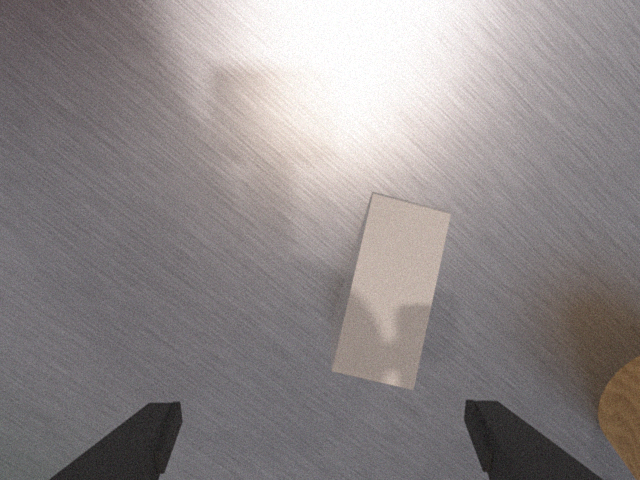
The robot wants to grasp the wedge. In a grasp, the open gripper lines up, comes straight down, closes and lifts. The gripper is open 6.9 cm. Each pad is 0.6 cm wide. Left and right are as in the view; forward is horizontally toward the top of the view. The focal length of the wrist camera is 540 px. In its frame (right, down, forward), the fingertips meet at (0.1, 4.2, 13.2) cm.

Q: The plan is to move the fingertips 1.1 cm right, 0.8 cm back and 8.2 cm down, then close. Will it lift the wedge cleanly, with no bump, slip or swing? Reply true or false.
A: true

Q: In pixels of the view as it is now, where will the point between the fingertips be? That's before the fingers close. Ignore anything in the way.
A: (349, 291)
